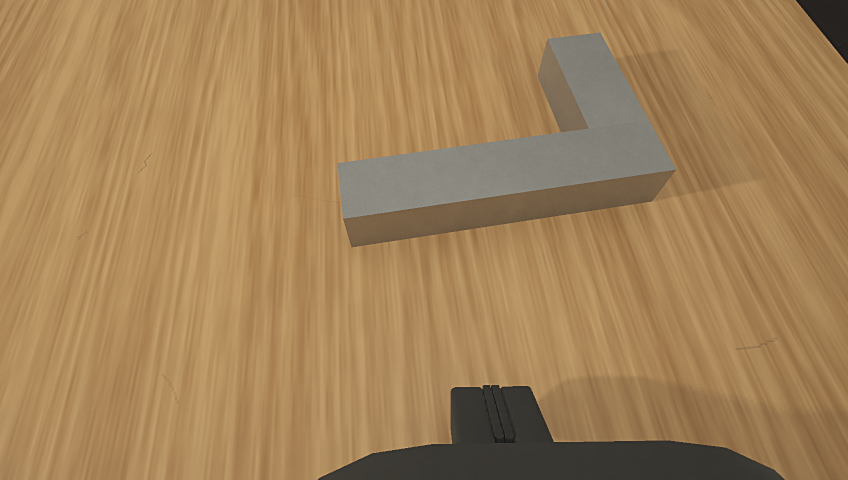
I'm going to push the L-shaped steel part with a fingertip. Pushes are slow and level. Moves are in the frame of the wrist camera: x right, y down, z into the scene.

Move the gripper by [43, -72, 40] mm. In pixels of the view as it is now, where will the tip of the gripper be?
[595, 161]

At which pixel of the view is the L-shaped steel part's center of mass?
[530, 154]

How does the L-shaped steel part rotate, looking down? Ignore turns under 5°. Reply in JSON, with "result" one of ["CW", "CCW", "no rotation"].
{"result": "CCW"}

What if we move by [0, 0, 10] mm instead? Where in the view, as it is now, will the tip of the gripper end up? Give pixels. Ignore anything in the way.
[485, 394]
